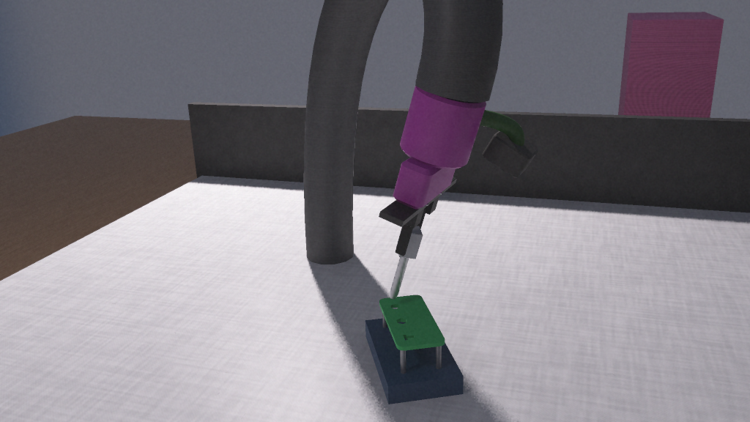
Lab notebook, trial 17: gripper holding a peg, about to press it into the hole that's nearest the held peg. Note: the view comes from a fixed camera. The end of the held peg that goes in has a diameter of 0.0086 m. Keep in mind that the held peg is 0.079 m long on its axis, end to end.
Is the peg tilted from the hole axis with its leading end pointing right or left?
left

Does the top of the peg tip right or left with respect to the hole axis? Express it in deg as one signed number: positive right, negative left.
15

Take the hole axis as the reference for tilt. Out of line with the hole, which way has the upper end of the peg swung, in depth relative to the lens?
Toward the lens

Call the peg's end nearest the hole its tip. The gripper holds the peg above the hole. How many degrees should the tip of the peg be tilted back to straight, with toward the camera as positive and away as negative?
+7°

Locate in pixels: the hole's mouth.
(395,306)

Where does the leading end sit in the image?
(392,297)

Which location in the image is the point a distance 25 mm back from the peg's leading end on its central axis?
(398,276)

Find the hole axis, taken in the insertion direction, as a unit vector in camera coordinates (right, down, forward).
[0.03, 0.94, 0.33]

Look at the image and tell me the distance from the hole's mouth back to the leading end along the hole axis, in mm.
8.8 mm

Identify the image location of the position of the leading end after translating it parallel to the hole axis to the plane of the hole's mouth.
(392,305)
